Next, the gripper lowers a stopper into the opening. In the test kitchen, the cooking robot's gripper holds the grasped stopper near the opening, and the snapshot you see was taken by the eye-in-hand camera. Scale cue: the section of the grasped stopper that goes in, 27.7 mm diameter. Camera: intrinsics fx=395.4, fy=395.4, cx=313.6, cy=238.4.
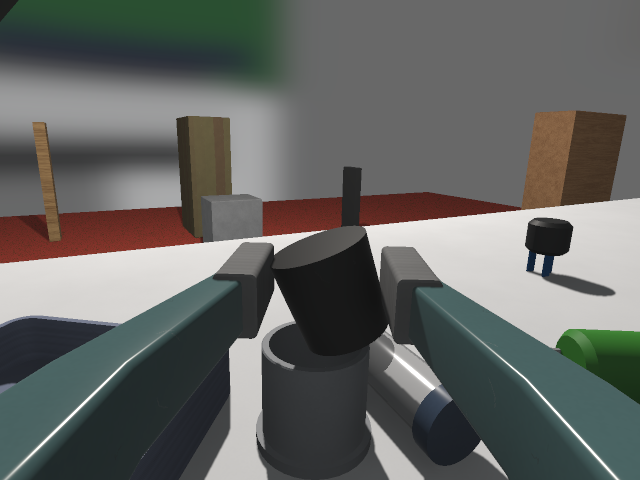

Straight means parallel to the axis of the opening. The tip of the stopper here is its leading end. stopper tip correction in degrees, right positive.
-20.3
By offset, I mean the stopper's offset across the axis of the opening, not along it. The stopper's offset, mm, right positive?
9.5 mm
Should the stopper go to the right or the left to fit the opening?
It should go to the left.
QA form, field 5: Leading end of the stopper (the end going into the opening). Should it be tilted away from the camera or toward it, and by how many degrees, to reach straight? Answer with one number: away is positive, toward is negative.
-1.8°
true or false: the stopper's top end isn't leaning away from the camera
true
